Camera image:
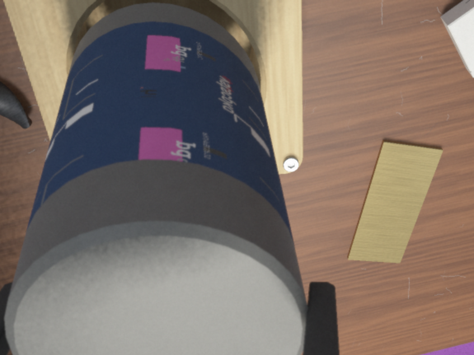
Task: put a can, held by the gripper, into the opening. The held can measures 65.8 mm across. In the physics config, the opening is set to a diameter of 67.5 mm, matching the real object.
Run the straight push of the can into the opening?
Yes. It's lined up and straight, so slide it straight in.

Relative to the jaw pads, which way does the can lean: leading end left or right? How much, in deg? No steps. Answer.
12 deg left

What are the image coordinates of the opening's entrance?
(171, 84)

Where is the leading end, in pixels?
(169, 96)

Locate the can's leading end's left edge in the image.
(77, 85)

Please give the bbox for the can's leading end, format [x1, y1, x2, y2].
[77, 7, 254, 170]

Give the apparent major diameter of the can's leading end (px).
182

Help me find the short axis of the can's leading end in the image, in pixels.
157

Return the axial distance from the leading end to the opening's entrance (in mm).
9.4

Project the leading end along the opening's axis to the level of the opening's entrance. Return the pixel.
(169, 85)
